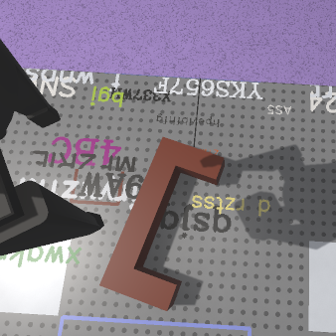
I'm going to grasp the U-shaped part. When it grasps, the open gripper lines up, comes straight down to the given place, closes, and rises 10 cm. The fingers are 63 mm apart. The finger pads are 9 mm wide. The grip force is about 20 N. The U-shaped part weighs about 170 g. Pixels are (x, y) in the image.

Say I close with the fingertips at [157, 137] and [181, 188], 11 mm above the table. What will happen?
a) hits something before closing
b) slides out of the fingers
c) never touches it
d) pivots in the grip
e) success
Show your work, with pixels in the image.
Way in: clear.
The fingers overlap it by 22 mm from their tips.
Width at the pads: 41 mm
Once gripped, the pads press on it about 25° from head-on.
Weight: about 170 g
Center of mass: [159, 216], 58 mm horizontally from the middle of where it's gripped
The pads can hold that.
Answer: e
